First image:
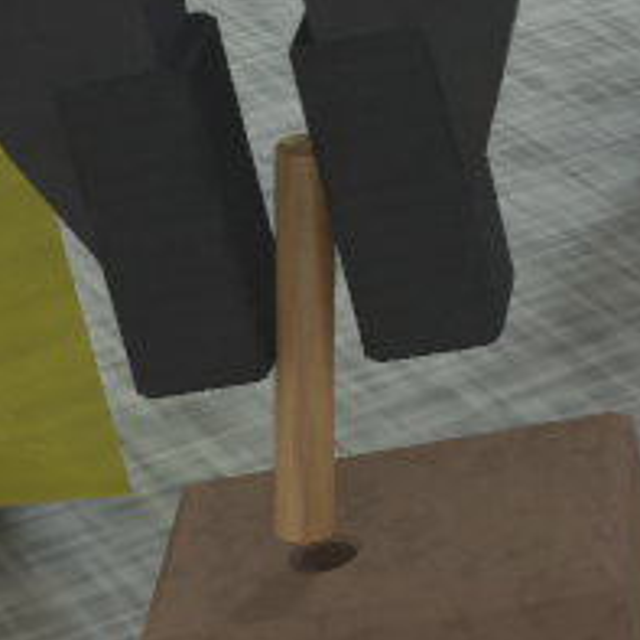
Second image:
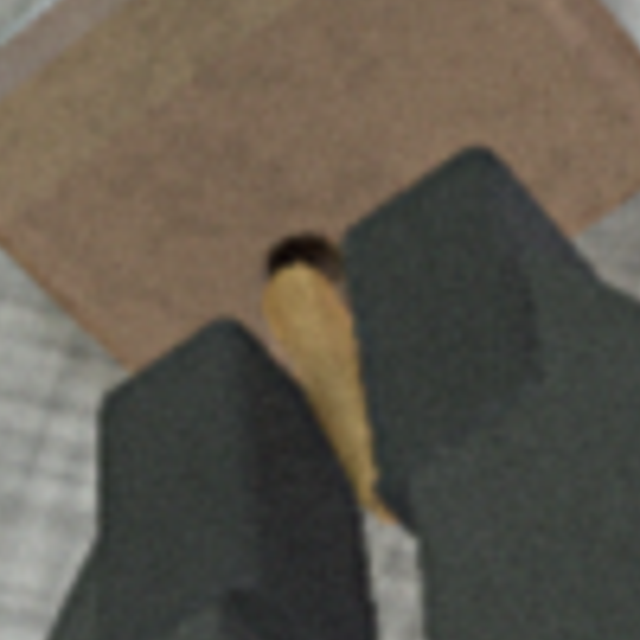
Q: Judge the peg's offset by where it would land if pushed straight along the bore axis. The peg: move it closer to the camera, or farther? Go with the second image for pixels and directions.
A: Closer
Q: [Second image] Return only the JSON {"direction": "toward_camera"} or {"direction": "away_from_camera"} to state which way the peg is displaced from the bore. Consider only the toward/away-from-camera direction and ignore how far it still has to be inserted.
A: {"direction": "away_from_camera"}
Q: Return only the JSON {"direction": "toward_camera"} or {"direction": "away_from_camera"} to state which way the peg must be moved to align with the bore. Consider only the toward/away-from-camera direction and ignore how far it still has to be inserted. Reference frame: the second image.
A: {"direction": "toward_camera"}
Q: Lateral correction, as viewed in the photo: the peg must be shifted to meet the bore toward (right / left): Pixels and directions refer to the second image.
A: Right
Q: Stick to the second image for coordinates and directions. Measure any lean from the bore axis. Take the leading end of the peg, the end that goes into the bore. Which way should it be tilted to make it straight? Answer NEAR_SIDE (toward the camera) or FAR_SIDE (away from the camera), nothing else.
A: NEAR_SIDE
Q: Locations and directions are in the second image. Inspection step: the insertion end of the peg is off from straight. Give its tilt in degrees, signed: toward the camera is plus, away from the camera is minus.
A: -13°
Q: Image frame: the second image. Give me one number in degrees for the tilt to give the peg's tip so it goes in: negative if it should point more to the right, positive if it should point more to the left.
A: -8°
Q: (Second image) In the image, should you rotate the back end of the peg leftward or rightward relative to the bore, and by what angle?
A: Leftward, 8°
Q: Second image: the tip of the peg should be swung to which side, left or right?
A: right
